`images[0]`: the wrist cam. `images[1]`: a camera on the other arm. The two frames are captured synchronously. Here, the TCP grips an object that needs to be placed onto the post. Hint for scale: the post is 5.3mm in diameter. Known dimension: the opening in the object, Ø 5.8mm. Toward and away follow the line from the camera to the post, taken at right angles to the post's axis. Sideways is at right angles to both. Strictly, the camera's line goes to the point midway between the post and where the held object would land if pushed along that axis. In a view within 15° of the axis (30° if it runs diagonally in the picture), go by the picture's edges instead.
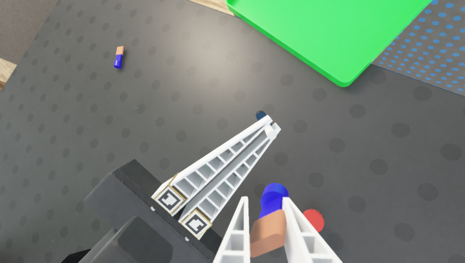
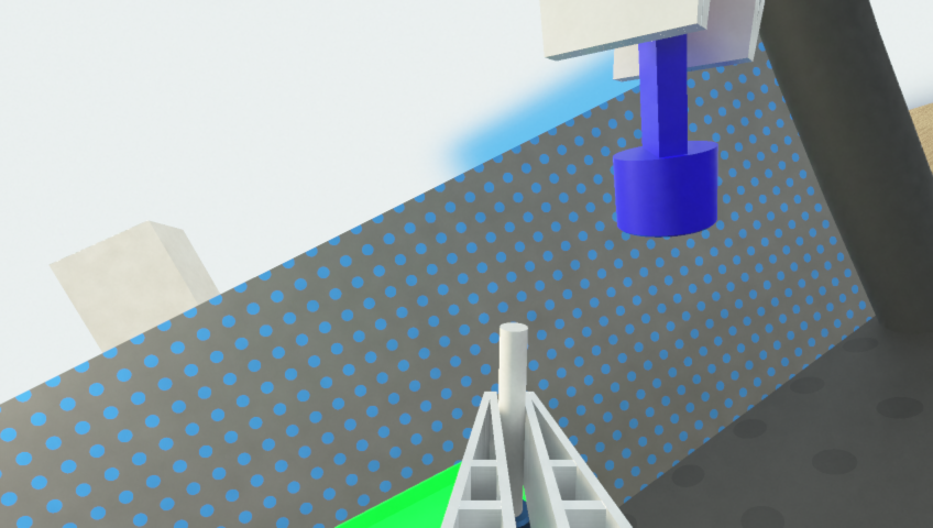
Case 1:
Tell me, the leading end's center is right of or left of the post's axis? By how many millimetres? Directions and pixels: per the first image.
left, 9.5 mm
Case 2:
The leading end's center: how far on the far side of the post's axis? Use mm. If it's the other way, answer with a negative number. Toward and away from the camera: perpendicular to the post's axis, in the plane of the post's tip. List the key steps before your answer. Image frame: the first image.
The first image: leading end at (276, 194), post at (271, 135)
The second image: leading end at (665, 223), post at (513, 327)
Let g be the gap along the axis, d the offset away from the first image's camera, and s the offset to the right in the first image
s ≈ -9.5 mm
In the first image it looks 27.8 mm out along the axis: 0.24 g + 0.96 d + 0.14 s = 27.8
In the second image it looks 15.4 mm out along the axis: 0.95 g - 0.1 d + 0.31 s = 15.4
Solving: g = 21.9 mm, d = 24.9 mm
Answer: 24.9
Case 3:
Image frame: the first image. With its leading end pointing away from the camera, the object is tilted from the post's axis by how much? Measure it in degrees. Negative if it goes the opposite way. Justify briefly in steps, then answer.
Leading end at (276, 194)
30 mm back along its center line: (268, 228)
If it were straight, that would be at (286, 231)
The difference has a component of 7.1 px closer to the camera
At about 2.33 px/mm, that's 7.1 / 2.33 = 3.0 mm
Its back end leans asin(3.0 / 30) = 6° that way, so its leading end points farther from the camera
Answer: 6
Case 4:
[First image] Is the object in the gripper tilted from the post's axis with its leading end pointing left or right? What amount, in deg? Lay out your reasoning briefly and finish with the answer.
Leading end at (276, 194)
30 mm back along its center line: (268, 228)
If it were straight, that would be at (286, 231)
The difference has a component of 16.3 px left
At about 2.57 px/mm, that's 16.3 / 2.57 = 6.3 mm
Its back end leans asin(6.3 / 30) = 12° that way, so its leading end points right
Answer: right, 12 degrees
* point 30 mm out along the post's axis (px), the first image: (279, 149)
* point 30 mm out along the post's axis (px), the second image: (517, 166)
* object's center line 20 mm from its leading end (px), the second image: (661, 71)
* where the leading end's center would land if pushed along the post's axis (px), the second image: (652, 367)
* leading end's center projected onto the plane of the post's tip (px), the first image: (271, 177)
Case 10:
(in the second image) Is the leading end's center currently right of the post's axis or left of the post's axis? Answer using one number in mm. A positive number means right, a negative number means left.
23.0
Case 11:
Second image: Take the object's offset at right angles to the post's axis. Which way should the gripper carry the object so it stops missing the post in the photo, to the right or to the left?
It should carry it to the left.
